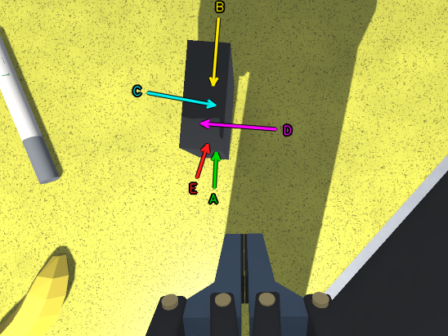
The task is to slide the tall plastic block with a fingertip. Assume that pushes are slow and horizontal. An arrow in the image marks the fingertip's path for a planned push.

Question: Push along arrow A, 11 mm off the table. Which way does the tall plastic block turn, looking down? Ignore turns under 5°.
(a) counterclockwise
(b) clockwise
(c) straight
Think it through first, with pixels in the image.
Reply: The push goes from [214, 187] to [216, 153].
In the image, it goes mostly up.
The center of mass is at [212, 111]. Projected to the push's height, it's at [215, 119].
The push's line passes through the center of mass.
Pushing up, through the center of mass, slides it with almost no turn.
Answer: c
